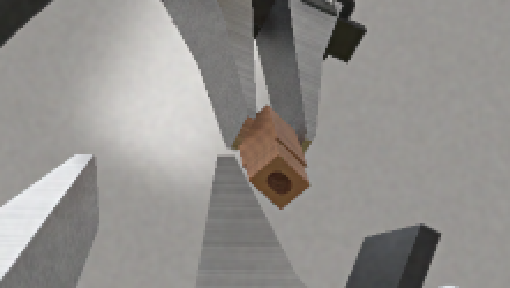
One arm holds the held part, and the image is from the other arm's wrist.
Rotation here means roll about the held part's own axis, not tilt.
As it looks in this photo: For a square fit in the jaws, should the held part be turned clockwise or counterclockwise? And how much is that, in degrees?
counterclockwise, 23 degrees

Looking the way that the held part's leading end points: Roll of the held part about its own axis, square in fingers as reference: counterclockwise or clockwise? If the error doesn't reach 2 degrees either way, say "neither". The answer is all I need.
counterclockwise

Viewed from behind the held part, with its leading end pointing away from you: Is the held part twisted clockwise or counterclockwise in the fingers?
counterclockwise
